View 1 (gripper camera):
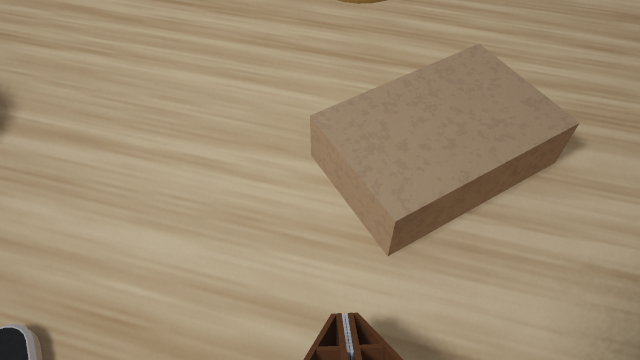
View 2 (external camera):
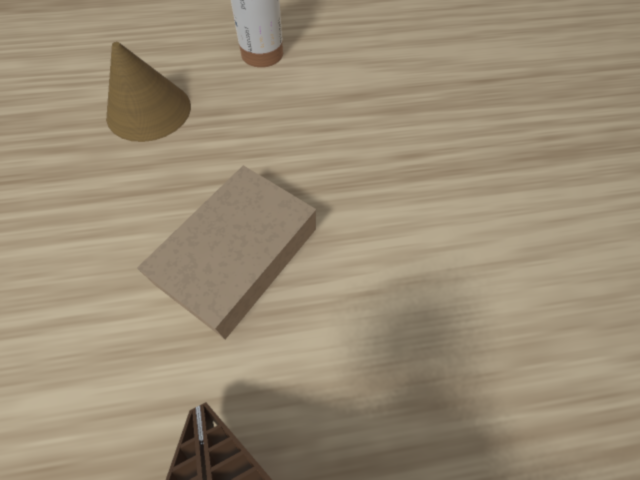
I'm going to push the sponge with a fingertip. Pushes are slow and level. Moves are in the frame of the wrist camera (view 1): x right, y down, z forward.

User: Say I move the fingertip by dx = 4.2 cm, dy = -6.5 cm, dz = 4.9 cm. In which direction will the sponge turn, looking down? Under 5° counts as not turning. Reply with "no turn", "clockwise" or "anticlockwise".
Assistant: no turn

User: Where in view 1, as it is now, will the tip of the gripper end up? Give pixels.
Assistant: [434, 147]

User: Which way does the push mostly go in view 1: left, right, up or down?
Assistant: up

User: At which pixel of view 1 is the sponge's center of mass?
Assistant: [437, 140]
